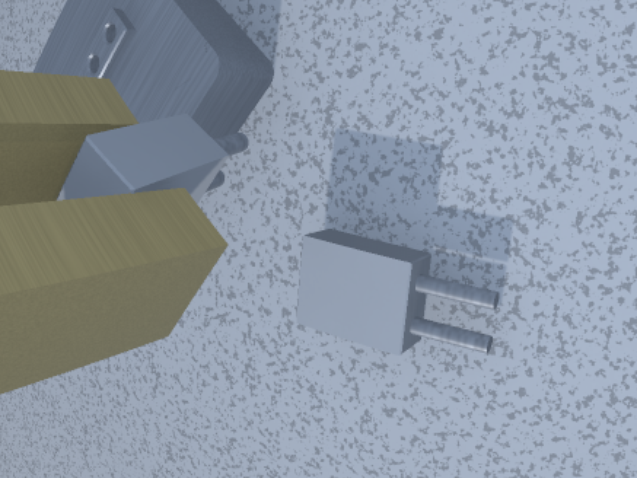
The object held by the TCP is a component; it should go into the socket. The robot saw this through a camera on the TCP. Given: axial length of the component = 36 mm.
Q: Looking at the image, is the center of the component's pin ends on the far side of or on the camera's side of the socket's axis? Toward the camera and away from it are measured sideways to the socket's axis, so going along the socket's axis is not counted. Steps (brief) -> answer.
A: Leading end at [228, 159], socket at [100, 48]
Gap along the axis ≈ 1.9 mm
Pushed straight in, it lands at [235, 159]
Its miss has a component of 140.2 px towards the camera
Scale that way ≈ 3.44 px/mm
Offset = 140.2 / 3.44 = 40.8 mm
Answer: camera's side
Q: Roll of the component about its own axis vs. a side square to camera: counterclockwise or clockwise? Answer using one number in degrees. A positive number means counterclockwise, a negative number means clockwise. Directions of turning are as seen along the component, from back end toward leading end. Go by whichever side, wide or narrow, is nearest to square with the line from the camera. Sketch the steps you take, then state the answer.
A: Across its leading end, its midline runs from [222, 153] to [234, 165]
Square to the camera, that would run from [225, 151] to [231, 168]
So it's rolled about 31° counterclockwise
Answer: 31
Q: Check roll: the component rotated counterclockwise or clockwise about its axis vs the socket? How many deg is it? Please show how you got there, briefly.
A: Across its leading end, its midline runs from [222, 153] to [234, 165]
Matched to the socket, that would run from [222, 153] to [234, 165]
So it's rolled about 0°
Answer: 0 degrees
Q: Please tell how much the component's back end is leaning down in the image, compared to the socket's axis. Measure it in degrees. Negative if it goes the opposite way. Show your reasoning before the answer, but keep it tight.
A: Leading end at [228, 159]
20 mm back along its center line: [157, 186]
If it were straight, that would be at [138, 164]
The difference has a component of 18.7 px down in the image
At about 7.16 px/mm, that's 18.7 / 7.16 = 2.6 mm
Its back end leans asin(2.6 / 20) = 7° that way, so its leading end points up in the image
Answer: 7
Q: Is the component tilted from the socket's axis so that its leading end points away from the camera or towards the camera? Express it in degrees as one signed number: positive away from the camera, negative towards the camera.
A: 11
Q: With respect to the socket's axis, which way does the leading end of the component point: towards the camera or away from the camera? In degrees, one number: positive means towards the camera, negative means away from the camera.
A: -11
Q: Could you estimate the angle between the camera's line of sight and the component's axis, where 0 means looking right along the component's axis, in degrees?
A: 33 degrees
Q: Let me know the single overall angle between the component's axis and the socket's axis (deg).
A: 13 degrees
